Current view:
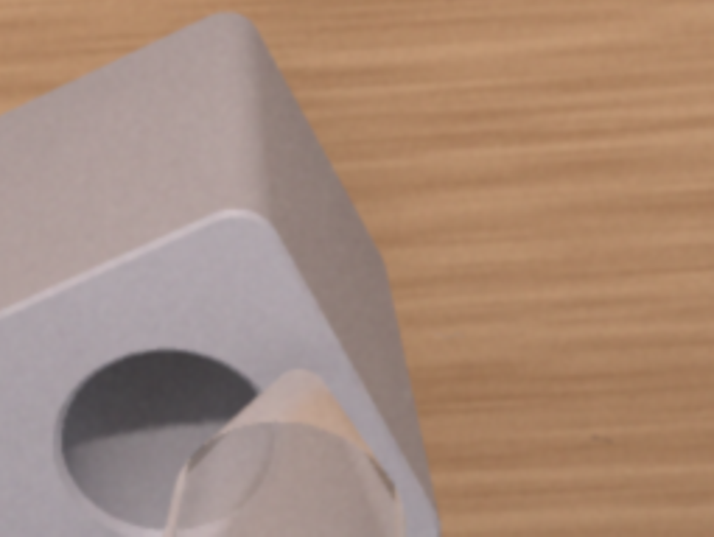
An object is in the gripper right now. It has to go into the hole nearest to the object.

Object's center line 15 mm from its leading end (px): (291, 483)
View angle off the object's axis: 36°
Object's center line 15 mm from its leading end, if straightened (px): (310, 484)
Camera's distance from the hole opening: 18.6 cm
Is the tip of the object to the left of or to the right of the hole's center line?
Right
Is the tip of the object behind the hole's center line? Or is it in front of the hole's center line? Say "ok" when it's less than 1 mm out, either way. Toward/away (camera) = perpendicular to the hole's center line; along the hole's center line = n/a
In front
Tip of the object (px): (301, 391)
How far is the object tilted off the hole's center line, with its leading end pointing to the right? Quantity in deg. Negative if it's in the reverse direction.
7
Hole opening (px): (167, 447)
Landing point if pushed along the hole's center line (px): (299, 376)
